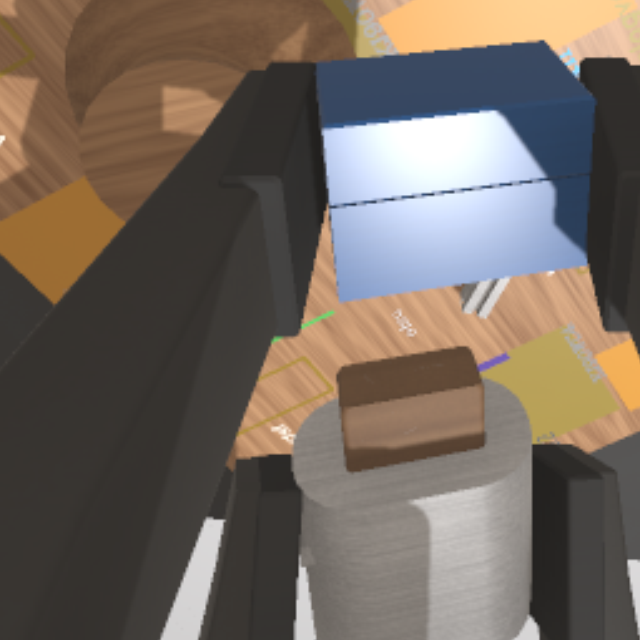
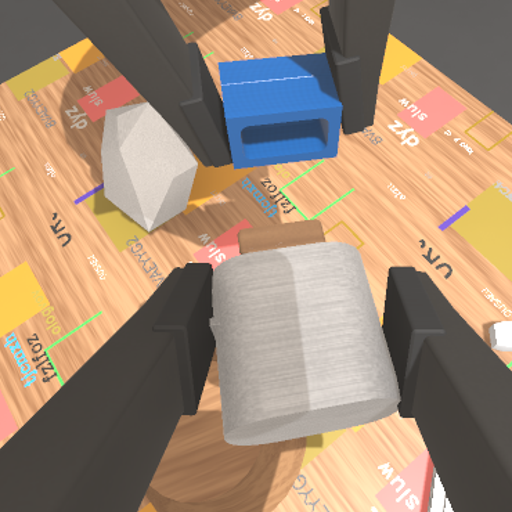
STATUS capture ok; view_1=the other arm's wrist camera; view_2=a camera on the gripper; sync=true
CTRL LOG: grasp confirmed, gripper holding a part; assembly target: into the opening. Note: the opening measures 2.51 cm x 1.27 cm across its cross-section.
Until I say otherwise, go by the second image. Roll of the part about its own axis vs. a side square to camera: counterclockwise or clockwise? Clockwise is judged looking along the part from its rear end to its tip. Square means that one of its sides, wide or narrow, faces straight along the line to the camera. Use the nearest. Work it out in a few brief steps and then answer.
Across its tip, its midline runs from [240, 239] to [317, 228]
Square to the camera, that would run from [241, 241] to [317, 227]
So it's rolled about 4° clockwise
Answer: clockwise
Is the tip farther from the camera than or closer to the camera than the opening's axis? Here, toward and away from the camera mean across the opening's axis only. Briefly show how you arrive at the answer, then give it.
The second image: tip at [279, 234], opening at [285, 139]
The first image: tip at [408, 375], opening at [451, 239]
Let g be the gap along the axis, d the offset away from the second image's camera, and s the offset to the right in the second image
s ≈ -6.7 mm
In the second image it looks 23.5 mm out along the axis: 0.7 g + 0.71 d + 0.03 s = 23.5
In the first image it looks 20.3 mm out along the axis: 0.82 g - 0.57 d - 0.04 s = 20.3
Solving: g = 28.3 mm, d = 5.5 mm
Answer: farther
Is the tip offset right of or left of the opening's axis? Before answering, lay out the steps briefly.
Tip at [279, 234], opening at [285, 139]
Gap along the axis ≈ 28.1 mm
Pushed straight in, it lands at [265, 157]
Its miss has a component of 23.0 px left
Scale that way ≈ 3.41 px/mm
Offset = 23.0 / 3.41 = 6.7 mm
Answer: left
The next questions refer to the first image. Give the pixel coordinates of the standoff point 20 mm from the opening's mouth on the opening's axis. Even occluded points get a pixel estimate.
[454, 355]
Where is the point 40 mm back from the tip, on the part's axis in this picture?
[420, 559]
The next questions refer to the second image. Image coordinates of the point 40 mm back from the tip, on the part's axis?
[306, 378]
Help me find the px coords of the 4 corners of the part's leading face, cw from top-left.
[238, 229], [318, 218], [317, 238], [242, 249]
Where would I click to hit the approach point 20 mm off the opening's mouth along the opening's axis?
[297, 193]
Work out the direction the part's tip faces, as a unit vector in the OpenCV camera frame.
[-0.19, -0.84, 0.51]
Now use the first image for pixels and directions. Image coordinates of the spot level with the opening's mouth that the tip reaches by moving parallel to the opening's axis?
[400, 220]
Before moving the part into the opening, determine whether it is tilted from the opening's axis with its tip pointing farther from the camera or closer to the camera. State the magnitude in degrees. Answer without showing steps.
farther, 1°
